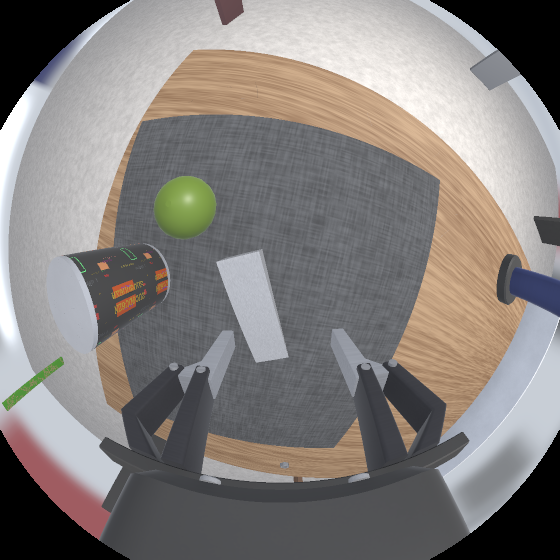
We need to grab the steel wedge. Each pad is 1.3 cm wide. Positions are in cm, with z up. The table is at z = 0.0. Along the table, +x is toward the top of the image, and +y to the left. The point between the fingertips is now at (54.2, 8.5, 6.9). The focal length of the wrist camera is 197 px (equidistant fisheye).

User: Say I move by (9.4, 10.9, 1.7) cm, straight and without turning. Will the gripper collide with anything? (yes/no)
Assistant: no

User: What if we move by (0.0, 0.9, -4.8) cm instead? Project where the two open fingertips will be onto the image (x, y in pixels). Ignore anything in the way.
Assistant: (236, 312) and (309, 311)

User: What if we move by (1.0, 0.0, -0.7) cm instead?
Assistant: (235, 321) and (330, 319)
